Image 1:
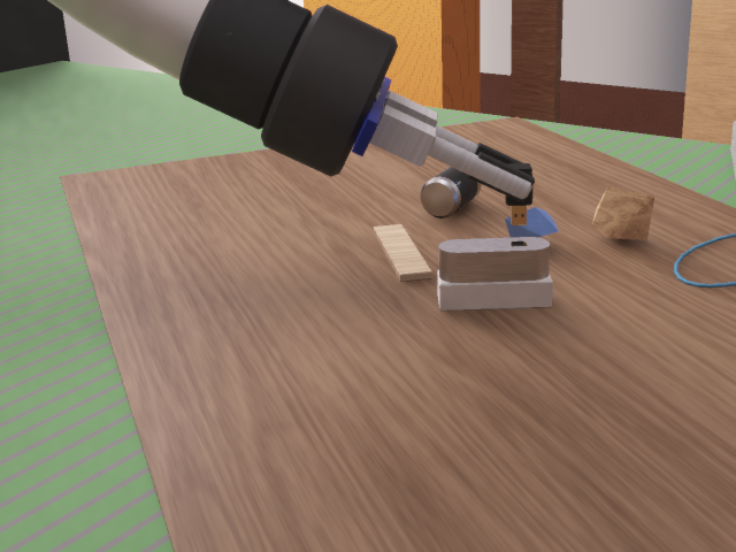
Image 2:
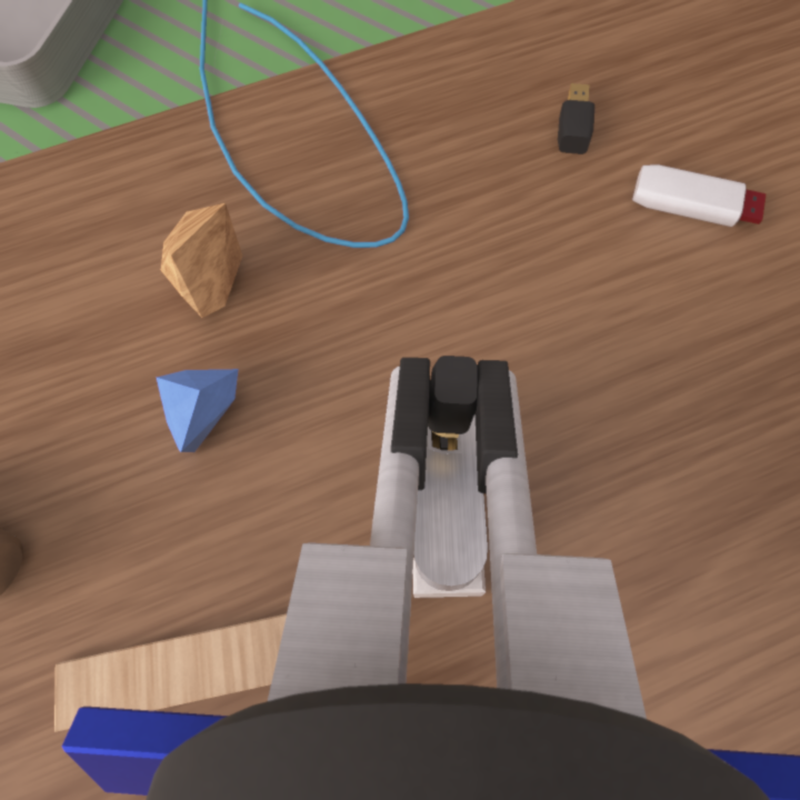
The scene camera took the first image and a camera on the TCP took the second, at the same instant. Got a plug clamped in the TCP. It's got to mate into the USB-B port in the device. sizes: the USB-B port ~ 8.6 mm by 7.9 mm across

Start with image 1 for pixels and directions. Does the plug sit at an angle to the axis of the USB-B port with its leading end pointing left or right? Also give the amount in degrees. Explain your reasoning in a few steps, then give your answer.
Leading end at (518, 223)
30 mm back along its center line: (519, 170)
If it were straight, that would be at (519, 169)
The difference has a component of 0.5 px left
At about 1.91 px/mm, that's 0.5 / 1.91 = 0.3 mm
Its rear end leans asin(0.3 / 30) = 1° that way, so its leading end points right
=> 1 degree right
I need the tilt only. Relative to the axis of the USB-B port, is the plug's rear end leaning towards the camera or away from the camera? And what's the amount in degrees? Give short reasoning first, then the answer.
If it were straight, the plug would be seen about 71° from end-on
It's seen about 68° from end-on
Its rear end leans 71 - 68 = 3° towards the camera, so its leading end points away from the camera
=> 3 degrees towards
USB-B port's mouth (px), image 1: (518, 243)
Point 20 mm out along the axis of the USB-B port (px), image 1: (519, 208)
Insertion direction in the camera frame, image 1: [0.04, 0.93, 0.37]
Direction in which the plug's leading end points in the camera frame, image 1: [0.06, 0.91, 0.41]
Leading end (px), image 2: (445, 423)
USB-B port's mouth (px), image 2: (444, 437)
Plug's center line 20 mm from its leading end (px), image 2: (451, 398)
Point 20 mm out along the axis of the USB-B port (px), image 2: (446, 413)
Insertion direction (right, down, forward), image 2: [0.04, 0.38, 0.93]
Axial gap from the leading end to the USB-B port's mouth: 12.0 mm
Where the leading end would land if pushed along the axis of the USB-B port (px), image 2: (444, 437)
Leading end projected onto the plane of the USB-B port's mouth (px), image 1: (518, 243)
